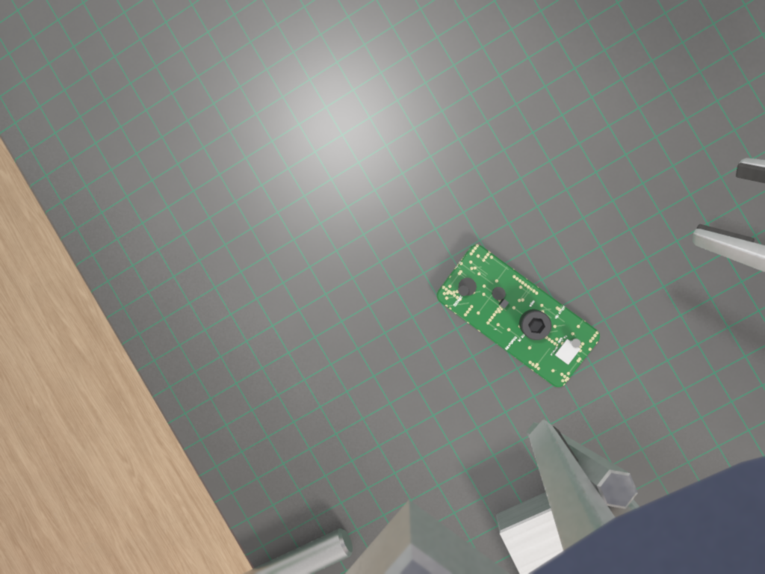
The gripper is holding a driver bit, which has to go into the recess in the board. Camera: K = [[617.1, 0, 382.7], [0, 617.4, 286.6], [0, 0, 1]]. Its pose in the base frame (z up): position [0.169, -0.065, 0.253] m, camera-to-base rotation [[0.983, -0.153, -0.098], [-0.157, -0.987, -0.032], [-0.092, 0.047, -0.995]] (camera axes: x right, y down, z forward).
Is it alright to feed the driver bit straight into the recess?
Not yet. Tilt the driver bit's rear end 2° left and 8° toward the bottom of the picture, pivoting on its tip. Twist it 2° counterclockwise, as seen from its rear end. Move the driver bit 13 mm right and 17 mm toward the top of the picture. Then guide it straight in.
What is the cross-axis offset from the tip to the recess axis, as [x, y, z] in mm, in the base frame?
[15.3, 15.1, 0.0]
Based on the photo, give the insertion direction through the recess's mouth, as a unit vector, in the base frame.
[0.00, 0.00, -1.00]
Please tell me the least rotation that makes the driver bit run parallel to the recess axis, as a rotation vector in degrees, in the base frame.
[8, -3, 0]
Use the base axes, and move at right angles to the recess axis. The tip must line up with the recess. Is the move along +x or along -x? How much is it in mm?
+x, 15 mm
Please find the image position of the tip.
[538, 433]
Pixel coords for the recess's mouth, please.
[536, 325]
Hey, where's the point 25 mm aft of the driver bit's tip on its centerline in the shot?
[561, 450]
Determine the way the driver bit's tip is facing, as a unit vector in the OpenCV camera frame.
[0.06, 0.10, 0.99]
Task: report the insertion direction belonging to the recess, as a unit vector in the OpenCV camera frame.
[0.09, -0.05, 0.99]
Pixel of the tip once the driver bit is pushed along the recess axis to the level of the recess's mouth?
[502, 369]
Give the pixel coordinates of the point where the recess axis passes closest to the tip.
[592, 364]
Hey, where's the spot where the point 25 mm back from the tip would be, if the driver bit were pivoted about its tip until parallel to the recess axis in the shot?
[557, 468]
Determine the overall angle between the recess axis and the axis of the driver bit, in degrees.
9°
